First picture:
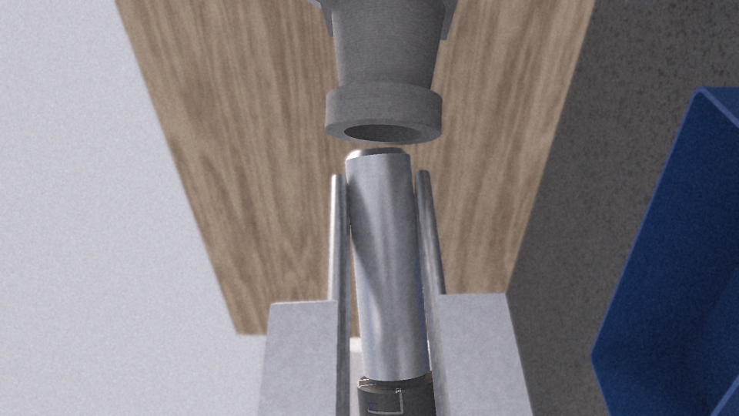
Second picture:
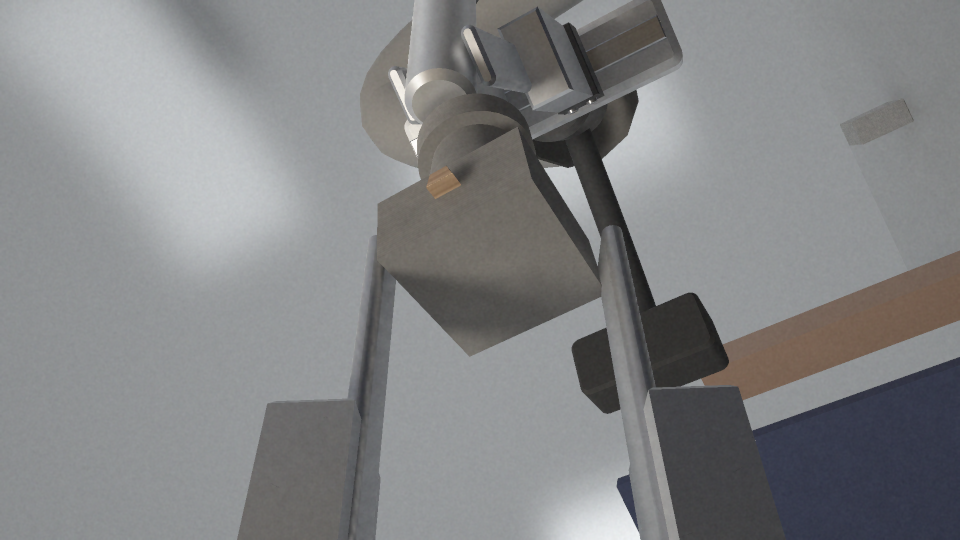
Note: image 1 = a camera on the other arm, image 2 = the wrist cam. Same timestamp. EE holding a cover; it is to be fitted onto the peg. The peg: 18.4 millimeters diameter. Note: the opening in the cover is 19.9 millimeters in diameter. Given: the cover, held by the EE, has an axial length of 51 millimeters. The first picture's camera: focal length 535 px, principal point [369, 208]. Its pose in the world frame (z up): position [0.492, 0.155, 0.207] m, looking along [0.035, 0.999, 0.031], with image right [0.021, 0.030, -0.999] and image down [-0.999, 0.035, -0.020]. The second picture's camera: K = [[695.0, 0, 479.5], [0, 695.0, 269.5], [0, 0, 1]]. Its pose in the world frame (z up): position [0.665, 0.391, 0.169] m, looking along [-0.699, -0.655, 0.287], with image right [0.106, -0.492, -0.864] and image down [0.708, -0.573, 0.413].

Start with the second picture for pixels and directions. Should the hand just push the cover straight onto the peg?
Not yet. Swing the cover's rear end 4.9° to the left and 6.2° further from the camera, pivoting on its leading end. Shift the cover 9 mm to the left and 10 mm nearer to the camera. Then slide it straight on.
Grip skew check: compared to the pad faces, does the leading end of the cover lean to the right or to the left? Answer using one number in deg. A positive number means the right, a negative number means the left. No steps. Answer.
-5.2
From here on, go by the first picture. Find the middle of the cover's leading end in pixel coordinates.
[382, 133]
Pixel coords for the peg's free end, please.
[376, 151]
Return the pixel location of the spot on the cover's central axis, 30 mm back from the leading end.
[387, 20]
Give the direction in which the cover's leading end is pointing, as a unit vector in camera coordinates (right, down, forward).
[-0.04, 1.00, -0.08]
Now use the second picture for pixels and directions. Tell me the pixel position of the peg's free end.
[440, 104]
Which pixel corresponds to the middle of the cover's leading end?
[474, 144]
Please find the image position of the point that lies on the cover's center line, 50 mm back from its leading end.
[496, 275]
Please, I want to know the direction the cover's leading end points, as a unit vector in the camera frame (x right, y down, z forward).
[-0.10, -0.67, 0.73]
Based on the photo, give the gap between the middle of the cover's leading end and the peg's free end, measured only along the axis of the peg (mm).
3 mm
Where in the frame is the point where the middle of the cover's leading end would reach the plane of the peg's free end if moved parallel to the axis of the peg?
[474, 138]
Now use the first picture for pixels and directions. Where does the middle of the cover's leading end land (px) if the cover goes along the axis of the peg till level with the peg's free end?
[383, 143]
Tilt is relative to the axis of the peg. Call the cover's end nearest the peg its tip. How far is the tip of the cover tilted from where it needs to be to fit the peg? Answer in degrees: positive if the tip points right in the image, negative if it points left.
-7.4°
